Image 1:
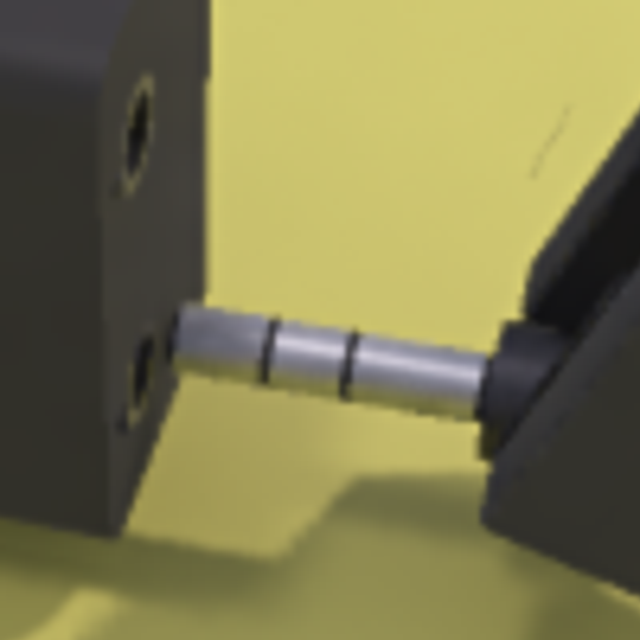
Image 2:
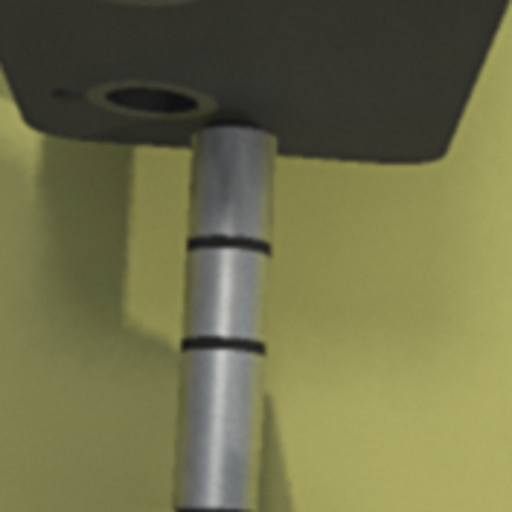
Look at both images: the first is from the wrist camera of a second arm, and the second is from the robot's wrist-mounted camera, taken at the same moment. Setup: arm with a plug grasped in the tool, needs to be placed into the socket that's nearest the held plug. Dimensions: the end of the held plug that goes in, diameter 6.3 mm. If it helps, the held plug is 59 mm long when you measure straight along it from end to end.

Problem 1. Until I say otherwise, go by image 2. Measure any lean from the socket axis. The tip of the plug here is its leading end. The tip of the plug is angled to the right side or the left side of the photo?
It is angled to the left side.
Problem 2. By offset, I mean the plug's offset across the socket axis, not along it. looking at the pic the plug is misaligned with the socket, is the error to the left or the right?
to the right
